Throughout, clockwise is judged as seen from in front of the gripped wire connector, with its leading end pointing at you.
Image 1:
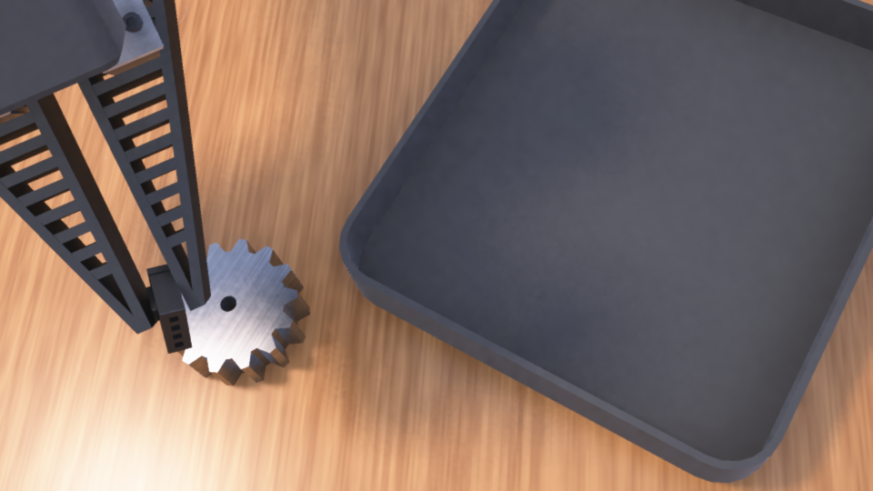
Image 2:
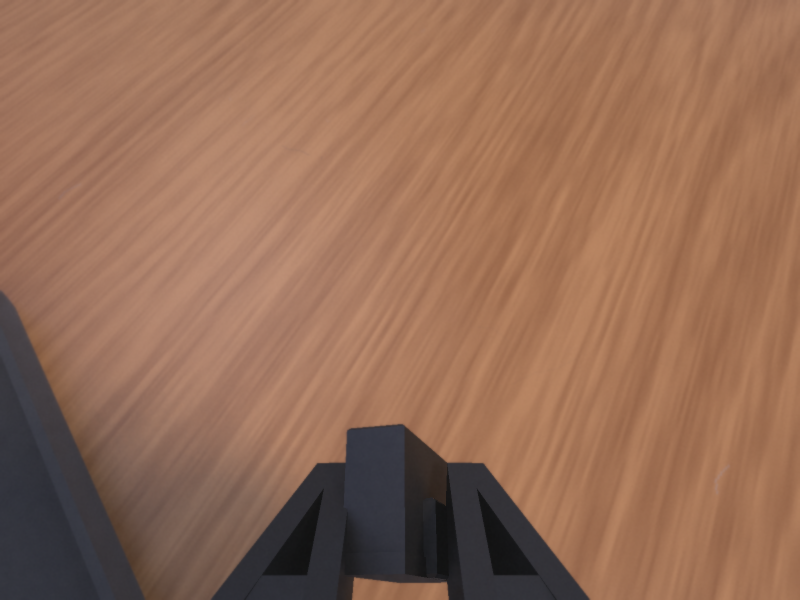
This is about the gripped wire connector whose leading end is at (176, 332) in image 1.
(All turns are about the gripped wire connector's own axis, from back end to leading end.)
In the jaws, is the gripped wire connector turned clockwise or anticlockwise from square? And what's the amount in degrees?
clockwise, 18 degrees
